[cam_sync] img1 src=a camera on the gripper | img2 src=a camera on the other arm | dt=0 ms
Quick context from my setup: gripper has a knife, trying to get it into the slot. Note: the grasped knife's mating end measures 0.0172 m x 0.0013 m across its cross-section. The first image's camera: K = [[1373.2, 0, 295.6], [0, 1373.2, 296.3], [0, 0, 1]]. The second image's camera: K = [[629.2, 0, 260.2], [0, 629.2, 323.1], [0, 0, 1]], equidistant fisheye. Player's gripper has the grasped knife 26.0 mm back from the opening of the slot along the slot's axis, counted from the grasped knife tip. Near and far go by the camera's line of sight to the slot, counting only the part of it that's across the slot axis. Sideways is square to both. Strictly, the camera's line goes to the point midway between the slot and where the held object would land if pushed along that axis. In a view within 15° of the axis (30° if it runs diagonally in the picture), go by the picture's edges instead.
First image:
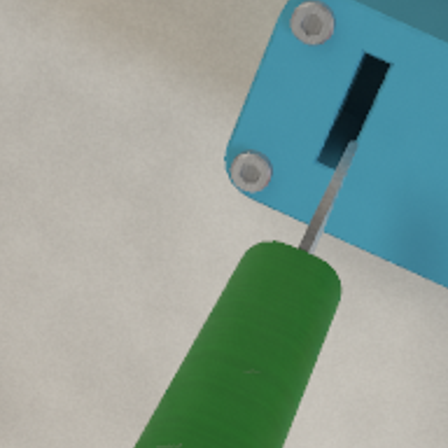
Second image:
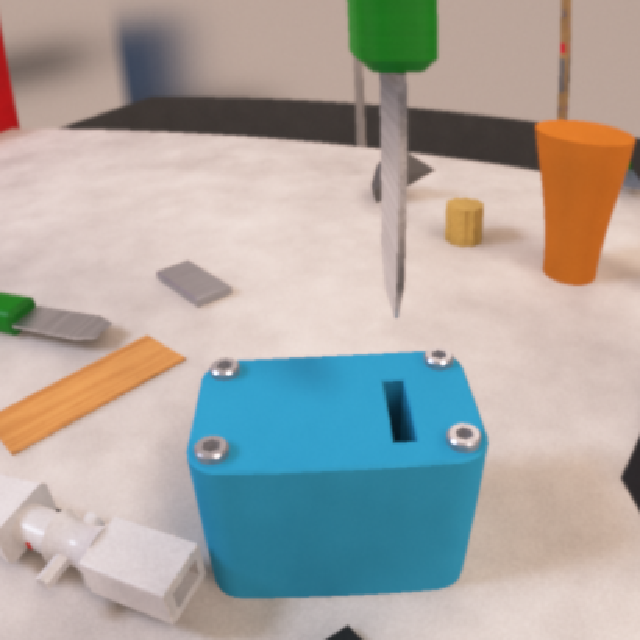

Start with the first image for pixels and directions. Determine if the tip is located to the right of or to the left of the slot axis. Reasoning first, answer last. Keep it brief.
Tip at (341, 176), slot at (352, 114)
Gap along the axis ≈ 26.0 mm
Pushed straight in, it lands at (369, 115)
Its miss has a component of 15.4 px to the right
Scale that way ≈ 6.24 px/mm
Offset = 15.4 / 6.24 = 2.5 mm
Answer: right
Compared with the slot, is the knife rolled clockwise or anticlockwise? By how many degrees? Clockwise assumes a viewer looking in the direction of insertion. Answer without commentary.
anticlockwise, 2°
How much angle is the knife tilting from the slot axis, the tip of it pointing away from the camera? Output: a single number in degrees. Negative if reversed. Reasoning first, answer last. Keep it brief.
Tip at (341, 176)
50 mm back along its center line: (265, 337)
If it were straight, that would be at (267, 342)
The difference has a component of 3.7 px nearer to the camera
At about 7.64 px/mm, that's 3.7 / 7.64 = 0.5 mm
Its rear end leans asin(0.5 / 50) = 1° that way, so its tip points further from the camera
Answer: 1
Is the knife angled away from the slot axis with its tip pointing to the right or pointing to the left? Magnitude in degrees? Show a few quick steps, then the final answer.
Tip at (341, 176)
50 mm back along its center line: (265, 337)
If it were straight, that would be at (267, 342)
The difference has a component of 3.9 px to the left
At about 8.95 px/mm, that's 3.9 / 8.95 = 0.4 mm
Its rear end leans asin(0.4 / 50) = 0° that way
Answer: 0°
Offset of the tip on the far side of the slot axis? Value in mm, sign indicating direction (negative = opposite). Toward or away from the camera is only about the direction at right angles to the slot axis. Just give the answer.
-1.1
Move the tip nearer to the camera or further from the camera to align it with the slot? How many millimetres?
further, 1.1 mm
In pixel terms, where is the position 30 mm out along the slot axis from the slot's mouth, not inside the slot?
(318, 185)
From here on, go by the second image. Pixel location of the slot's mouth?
(399, 408)
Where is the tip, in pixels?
(391, 302)
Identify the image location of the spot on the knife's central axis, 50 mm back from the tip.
(390, 23)
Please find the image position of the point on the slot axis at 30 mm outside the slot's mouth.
(404, 279)
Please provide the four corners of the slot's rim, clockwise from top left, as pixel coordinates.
(382, 380), (403, 379), (417, 440), (394, 441)
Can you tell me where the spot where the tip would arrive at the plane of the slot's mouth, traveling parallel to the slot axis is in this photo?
(387, 412)
